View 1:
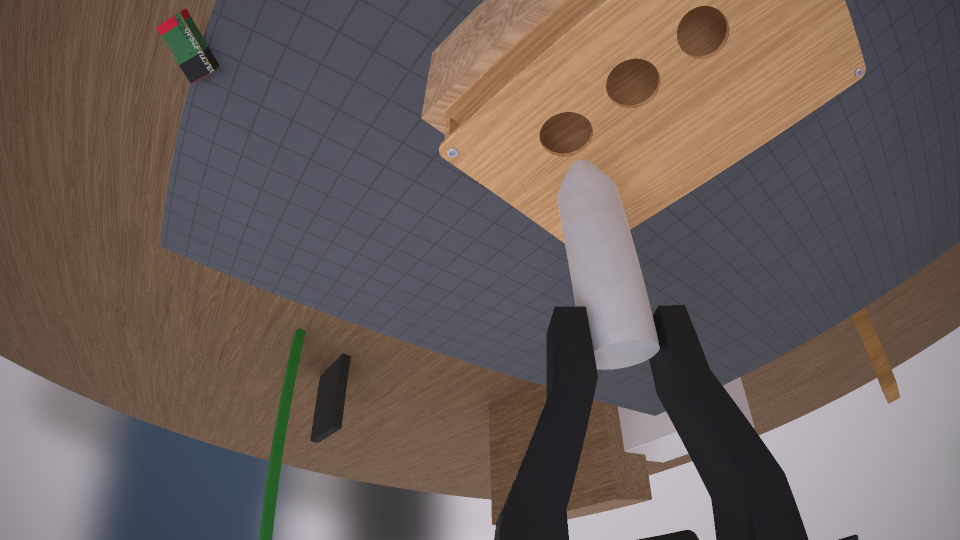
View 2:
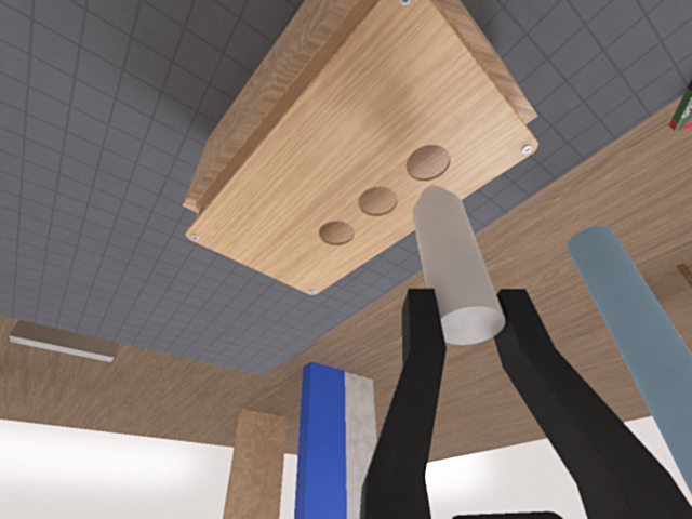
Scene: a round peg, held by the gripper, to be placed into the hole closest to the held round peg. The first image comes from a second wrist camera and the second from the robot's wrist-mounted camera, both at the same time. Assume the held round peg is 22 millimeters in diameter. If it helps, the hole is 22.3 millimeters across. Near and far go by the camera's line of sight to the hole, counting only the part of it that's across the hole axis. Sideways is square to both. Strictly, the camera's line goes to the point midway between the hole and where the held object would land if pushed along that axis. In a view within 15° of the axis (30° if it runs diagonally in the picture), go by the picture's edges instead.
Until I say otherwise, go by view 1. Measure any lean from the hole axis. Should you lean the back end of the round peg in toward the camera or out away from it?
toward

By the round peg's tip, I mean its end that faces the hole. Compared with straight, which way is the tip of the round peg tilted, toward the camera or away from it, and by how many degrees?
Toward the camera, 5.7°

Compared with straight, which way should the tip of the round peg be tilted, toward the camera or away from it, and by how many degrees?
Away from the camera, 5.7°

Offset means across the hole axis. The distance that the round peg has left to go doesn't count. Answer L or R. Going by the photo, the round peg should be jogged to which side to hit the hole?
L

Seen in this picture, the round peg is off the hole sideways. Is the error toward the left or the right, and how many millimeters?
Toward the right, 1.5 mm

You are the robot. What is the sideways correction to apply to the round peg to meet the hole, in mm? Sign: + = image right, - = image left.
-1.5 mm
